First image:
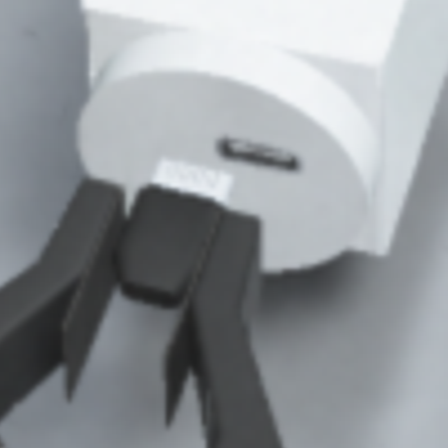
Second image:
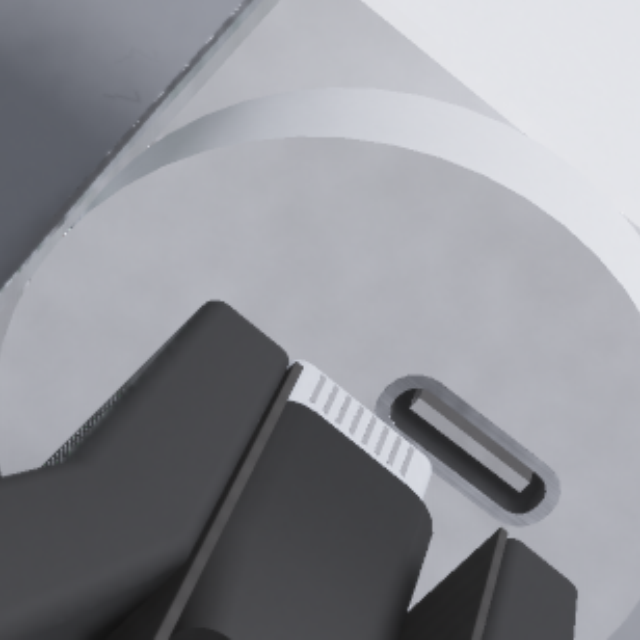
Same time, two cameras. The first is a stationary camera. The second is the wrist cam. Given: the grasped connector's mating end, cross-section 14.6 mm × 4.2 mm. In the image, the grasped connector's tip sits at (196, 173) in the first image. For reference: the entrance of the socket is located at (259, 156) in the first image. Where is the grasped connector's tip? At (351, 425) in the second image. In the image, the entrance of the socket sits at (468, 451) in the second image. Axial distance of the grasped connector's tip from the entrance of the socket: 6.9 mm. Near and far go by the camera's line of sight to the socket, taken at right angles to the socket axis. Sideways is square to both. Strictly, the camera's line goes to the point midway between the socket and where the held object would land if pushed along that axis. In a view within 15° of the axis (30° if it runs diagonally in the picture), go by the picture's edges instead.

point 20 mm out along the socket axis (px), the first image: (228, 241)
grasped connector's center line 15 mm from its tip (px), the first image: (171, 237)
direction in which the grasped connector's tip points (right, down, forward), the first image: [0.28, -0.66, 0.69]
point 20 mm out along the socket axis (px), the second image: (415, 618)
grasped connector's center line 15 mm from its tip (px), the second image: (297, 552)
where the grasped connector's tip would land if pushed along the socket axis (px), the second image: (373, 375)
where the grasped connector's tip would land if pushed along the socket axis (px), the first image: (207, 144)
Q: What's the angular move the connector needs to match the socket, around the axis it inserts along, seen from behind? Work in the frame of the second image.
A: 2 degrees counterclockwise
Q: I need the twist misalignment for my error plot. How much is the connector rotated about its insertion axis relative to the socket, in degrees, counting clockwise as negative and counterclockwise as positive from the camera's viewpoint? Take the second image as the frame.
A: -2°
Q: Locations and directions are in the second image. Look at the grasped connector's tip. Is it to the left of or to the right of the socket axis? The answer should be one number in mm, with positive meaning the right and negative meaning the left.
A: -9.3
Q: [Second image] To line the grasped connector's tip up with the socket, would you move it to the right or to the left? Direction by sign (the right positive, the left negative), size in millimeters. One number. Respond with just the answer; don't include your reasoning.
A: 9.3
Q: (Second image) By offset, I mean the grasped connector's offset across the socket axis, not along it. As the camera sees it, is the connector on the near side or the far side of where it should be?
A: the near side
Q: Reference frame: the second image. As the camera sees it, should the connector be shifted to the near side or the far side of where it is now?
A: the far side
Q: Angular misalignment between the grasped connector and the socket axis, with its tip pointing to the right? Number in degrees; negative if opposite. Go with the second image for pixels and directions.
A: 0
